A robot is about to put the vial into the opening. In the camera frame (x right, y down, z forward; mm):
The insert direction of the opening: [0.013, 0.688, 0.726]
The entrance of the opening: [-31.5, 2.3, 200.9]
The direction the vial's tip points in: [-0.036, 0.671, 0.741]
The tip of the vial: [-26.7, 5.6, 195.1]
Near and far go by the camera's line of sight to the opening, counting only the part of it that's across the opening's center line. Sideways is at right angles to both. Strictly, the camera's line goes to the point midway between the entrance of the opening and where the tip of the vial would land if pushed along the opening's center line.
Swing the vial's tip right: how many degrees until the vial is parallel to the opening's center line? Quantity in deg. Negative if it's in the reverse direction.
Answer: 2.4
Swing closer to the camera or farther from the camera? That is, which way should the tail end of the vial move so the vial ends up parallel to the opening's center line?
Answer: Farther
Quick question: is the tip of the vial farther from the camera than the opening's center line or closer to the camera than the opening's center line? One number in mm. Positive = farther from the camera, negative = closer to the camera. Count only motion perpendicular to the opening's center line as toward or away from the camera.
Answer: -7
